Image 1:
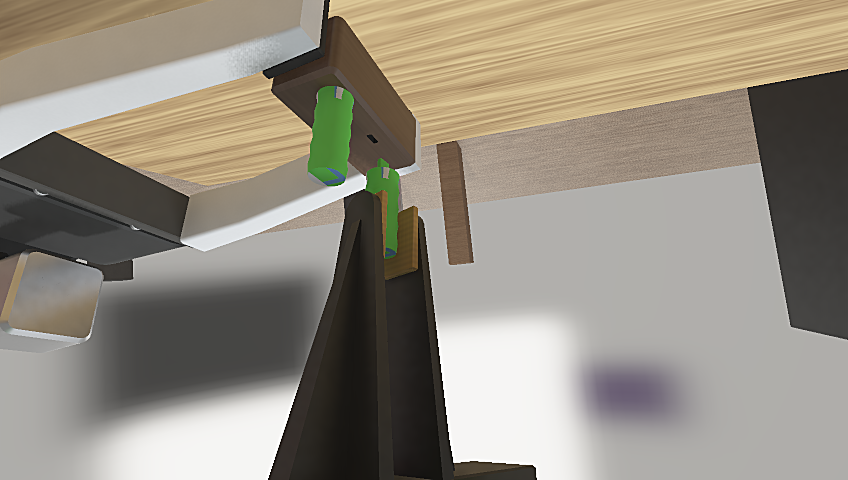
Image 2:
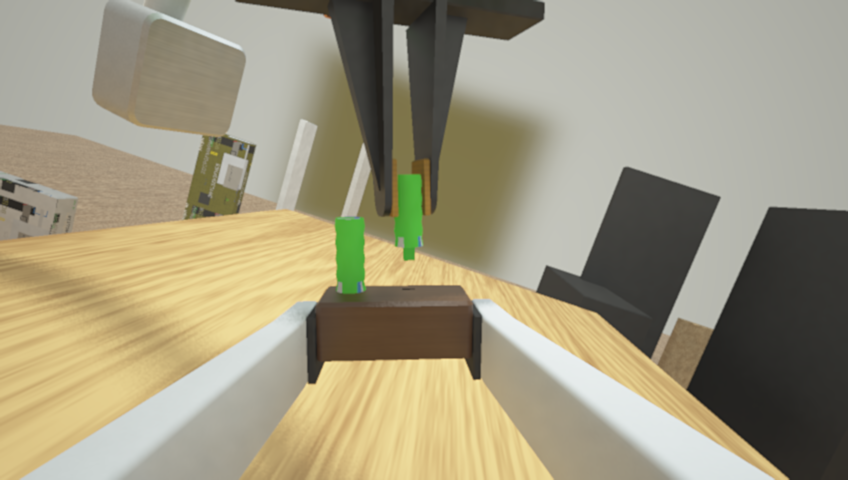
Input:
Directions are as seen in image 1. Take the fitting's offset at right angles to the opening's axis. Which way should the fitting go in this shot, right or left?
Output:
It should go left.
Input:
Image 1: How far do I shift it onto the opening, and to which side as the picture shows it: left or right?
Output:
3.5 mm to the left
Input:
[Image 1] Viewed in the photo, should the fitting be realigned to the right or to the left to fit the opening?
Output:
Left
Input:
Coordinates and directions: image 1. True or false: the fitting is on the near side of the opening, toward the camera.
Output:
True
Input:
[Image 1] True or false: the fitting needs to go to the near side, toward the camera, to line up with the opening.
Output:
False
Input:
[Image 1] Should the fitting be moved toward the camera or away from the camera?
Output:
away from the camera
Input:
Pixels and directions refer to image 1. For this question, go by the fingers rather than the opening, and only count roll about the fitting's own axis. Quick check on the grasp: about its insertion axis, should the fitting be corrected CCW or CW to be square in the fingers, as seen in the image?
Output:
CCW
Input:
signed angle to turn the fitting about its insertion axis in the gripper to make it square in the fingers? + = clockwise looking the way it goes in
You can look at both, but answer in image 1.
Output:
-11°
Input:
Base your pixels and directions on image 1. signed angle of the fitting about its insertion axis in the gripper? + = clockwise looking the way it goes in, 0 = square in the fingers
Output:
+11°
